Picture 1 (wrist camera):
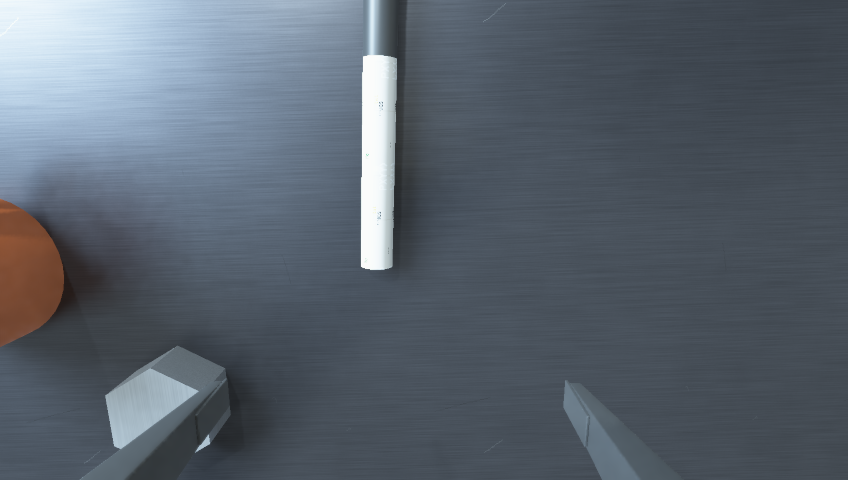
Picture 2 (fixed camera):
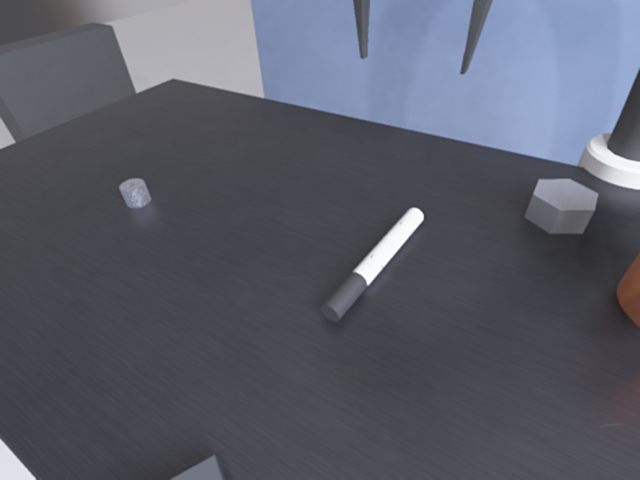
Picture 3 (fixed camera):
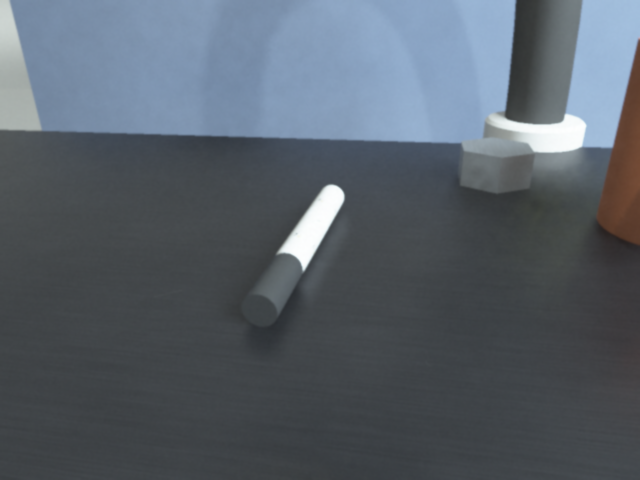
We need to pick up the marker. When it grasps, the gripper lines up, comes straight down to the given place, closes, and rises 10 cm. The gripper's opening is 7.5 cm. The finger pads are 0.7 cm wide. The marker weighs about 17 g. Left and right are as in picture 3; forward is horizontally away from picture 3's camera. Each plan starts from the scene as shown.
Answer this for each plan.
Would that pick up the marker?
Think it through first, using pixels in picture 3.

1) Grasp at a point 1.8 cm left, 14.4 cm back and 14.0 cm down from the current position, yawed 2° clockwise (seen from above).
Open fingertips: (167, 321) and (338, 346)
Their height above the table: 0.4 cm
Way in: clear.
Between the pads: nothing. They close 0.8 cm to the side of it.
Answer: No.

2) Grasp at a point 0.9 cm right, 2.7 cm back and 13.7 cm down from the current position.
Open fingertips: (259, 213) and (378, 221)
Their height above the table: 0.6 cm
Way in: clear.
The fingers overlap it by 1.0 cm from their tips.
Width at the pads: 1.5 cm
Once gripped, the pads press on it head-on.
Weight: about 17 g
Center of mass: (303, 241), 3.9 cm horizontally from the middle of where it's gripped
The pads can hold that.
Answer: Yes.

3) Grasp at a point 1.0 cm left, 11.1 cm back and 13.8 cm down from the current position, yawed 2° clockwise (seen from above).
Open fingertips: (203, 280) and (355, 299)
Their height above the table: 0.5 cm
Way in: clear.
The fingers overlap it by 1.1 cm from their tips.
Width at the pads: 1.5 cm
Once gripped, the pads press on it head-on.
Weight: about 17 g
Center of mass: (303, 241), 4.7 cm horizontally from the middle of where it's gripped
The pads can hold that.
Answer: Yes.

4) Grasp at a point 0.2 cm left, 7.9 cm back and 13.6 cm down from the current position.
Open fingertips: (228, 247) and (367, 259)
Their height above the table: 0.7 cm
Way in: clear.
The fingers overlap it by 0.9 cm from their tips.
Width at the pads: 1.5 cm
Once gripped, the pads press on it head-on.
Weight: about 17 g
Center of mass: (303, 241), 1.3 cm horizontally from the middle of where it's gripped
The pads can hold that.
Answer: Yes.

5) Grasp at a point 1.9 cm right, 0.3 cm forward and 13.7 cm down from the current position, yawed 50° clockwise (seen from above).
Open fingertips: (307, 182) and (363, 217)
Their height above the table: 0.7 cm
Way in: clear.
The fingers overlap it by 0.9 cm from their tips.
They meet a corner or a slope.
That's too steep for friction to hold.
Answer: No.

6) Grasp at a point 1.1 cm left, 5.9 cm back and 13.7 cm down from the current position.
Open fingertips: (218, 233) and (348, 244)
Their height above the table: 0.7 cm
Way in: clear.
The fingers overlap it by 0.9 cm from their tips.
Width at the pads: 1.5 cm
Once gripped, the pads press on it head-on.
Weight: about 17 g
Center of mass: (303, 241), 0.4 cm horizontally from the middle of where it's gripped
The pads can hold that.
Answer: Yes.
